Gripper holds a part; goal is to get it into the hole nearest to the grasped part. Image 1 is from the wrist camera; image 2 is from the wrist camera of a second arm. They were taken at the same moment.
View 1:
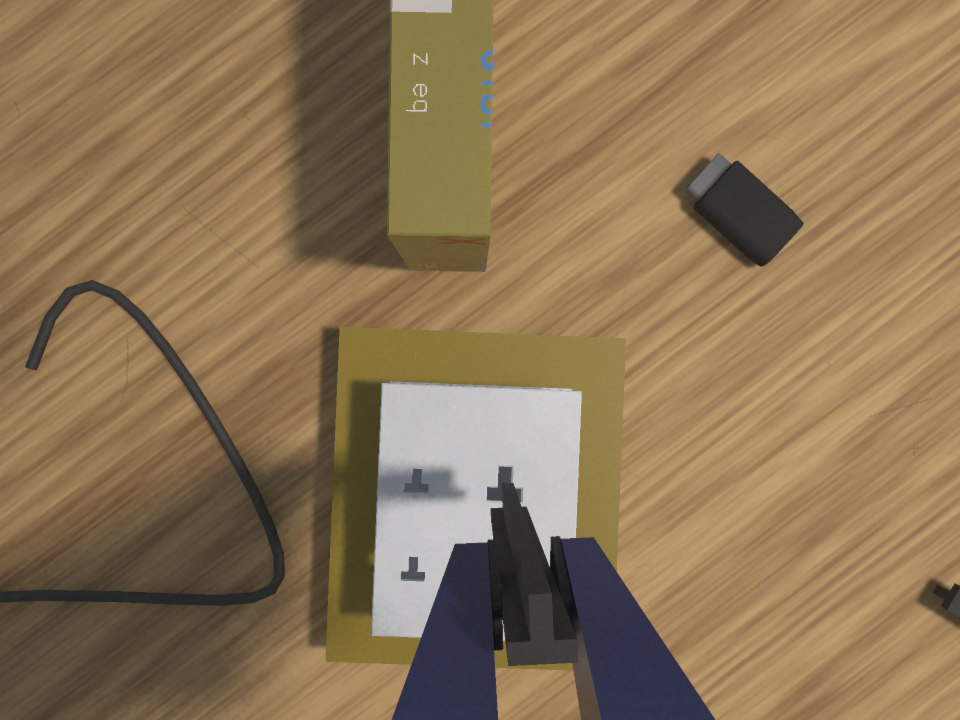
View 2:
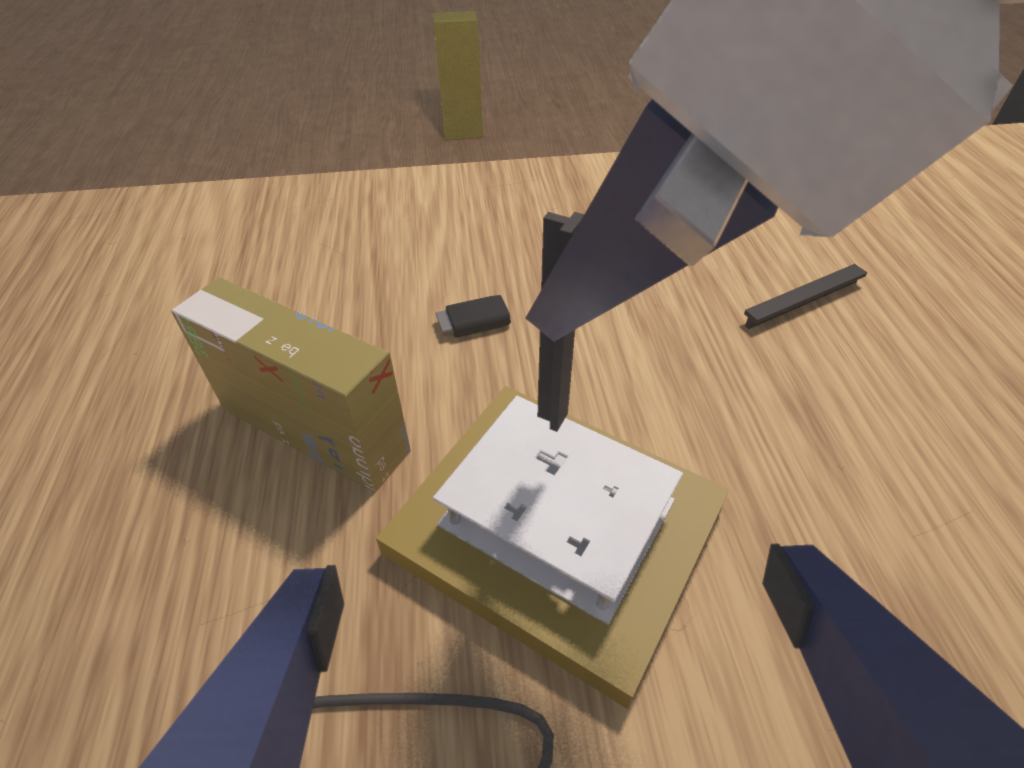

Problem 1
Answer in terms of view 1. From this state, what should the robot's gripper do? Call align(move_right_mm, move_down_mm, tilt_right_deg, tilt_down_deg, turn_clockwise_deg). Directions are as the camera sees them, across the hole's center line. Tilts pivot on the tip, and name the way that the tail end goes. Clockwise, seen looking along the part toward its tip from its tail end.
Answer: align(0.3, 0.3, 0, 0, 5)
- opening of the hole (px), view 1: (504, 484)
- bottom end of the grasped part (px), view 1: (508, 501)
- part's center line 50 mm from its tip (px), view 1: (521, 551)
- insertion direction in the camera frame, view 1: [-0.01, 0.01, 1.00]
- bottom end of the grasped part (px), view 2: (550, 418)
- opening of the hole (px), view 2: (549, 459)
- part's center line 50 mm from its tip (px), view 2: (556, 323)
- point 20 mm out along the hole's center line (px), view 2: (551, 430)
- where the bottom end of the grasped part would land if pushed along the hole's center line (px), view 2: (548, 460)
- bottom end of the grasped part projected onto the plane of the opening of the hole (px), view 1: (503, 483)
